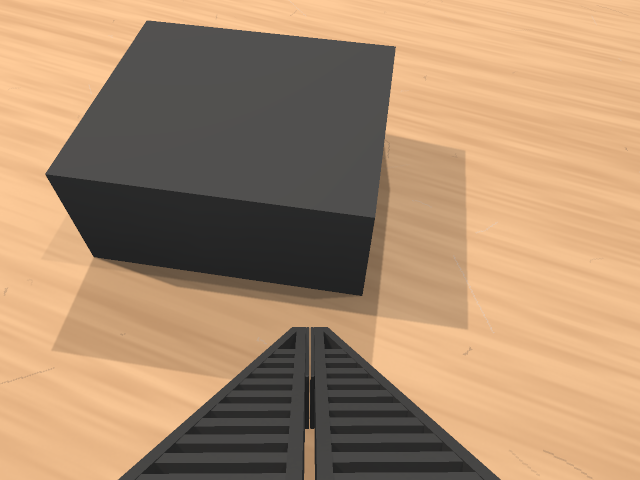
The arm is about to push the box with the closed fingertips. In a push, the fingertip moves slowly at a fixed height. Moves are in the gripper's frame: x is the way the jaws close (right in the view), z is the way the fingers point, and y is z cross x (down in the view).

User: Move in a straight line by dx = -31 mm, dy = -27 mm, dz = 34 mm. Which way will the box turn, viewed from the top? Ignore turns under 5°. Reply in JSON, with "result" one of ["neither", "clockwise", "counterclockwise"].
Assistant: {"result": "clockwise"}

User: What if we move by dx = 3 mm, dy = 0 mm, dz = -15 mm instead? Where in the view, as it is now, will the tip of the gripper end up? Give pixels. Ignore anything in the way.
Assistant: [324, 380]

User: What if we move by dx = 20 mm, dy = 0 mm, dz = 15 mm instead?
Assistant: [383, 324]
